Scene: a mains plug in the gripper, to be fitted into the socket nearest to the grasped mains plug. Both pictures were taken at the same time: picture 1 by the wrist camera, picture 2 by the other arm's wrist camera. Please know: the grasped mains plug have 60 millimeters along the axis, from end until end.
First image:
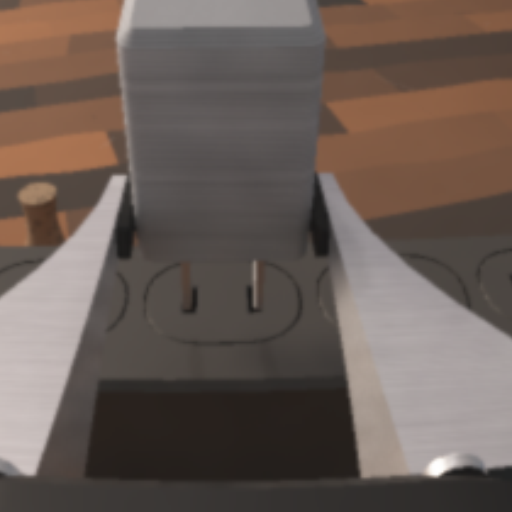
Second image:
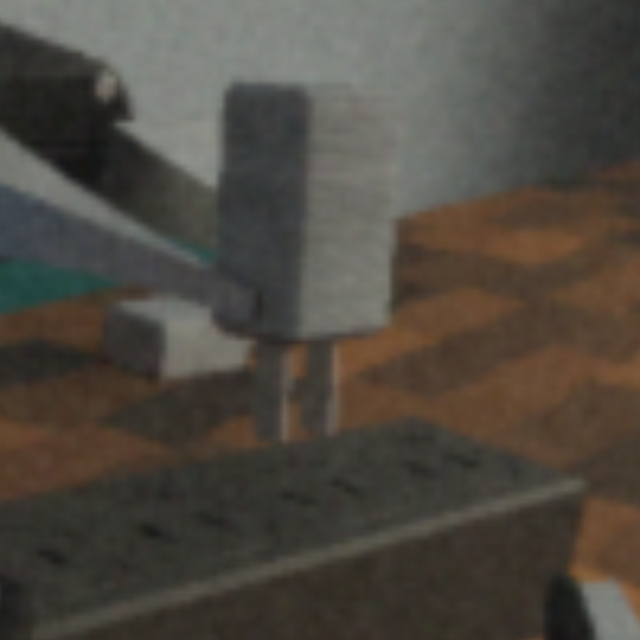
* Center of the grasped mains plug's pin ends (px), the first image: [222, 298]
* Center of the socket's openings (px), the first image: [222, 299]
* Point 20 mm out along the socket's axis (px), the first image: [222, 217]
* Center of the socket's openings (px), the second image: [321, 492]
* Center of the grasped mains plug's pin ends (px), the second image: [293, 437]
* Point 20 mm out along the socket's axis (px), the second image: [340, 378]
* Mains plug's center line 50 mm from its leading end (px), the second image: [310, 142]
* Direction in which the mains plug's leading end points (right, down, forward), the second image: [-0.04, 0.97, 0.26]
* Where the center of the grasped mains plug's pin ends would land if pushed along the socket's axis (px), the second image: [287, 478]
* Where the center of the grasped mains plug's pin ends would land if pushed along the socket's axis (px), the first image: [222, 326]
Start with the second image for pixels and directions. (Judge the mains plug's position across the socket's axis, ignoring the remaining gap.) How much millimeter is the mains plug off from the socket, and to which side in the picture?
6.2 mm to the left
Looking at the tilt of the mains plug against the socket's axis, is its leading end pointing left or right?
Right
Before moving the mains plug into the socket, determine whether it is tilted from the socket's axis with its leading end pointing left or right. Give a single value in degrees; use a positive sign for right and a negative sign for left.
5.4
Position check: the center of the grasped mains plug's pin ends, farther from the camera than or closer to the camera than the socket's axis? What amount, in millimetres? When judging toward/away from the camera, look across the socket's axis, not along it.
Farther, 4.8 mm
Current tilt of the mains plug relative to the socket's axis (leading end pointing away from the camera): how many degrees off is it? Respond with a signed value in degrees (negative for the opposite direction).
-4.1
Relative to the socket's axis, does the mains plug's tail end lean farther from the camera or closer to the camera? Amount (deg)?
Farther, 4.1°
